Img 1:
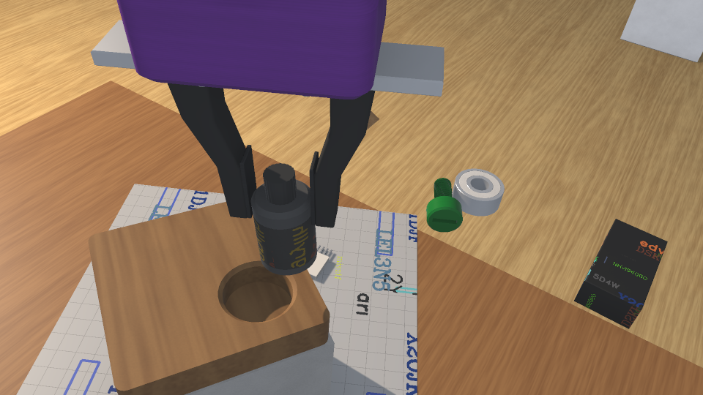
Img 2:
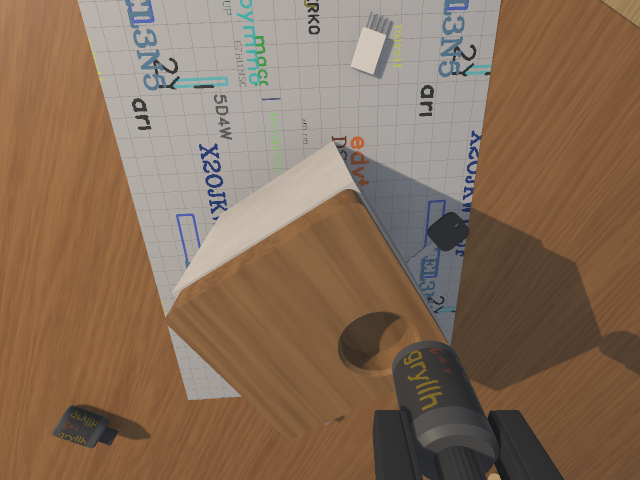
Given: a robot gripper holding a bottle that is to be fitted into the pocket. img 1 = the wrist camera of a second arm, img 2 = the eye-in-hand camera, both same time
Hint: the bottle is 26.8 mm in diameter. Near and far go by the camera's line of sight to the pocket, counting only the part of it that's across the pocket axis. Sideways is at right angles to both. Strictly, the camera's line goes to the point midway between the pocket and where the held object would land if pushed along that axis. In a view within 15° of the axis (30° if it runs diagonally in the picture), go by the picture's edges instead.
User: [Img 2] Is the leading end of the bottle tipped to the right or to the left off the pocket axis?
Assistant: Right

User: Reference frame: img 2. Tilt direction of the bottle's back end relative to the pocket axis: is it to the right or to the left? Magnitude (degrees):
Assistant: 4.5° left

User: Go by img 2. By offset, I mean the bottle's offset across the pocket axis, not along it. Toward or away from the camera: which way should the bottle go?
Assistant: Away from the camera
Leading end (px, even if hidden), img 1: (289, 256)
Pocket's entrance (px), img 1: (257, 290)
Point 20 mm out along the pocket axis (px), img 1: (256, 263)
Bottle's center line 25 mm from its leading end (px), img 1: (284, 218)
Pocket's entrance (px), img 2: (379, 345)
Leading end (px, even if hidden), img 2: (424, 363)
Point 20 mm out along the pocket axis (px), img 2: (388, 379)
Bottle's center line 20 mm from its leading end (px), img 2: (438, 405)
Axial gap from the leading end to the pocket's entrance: 19.5 mm
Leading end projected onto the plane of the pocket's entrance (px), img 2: (410, 331)
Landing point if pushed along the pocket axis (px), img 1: (289, 282)
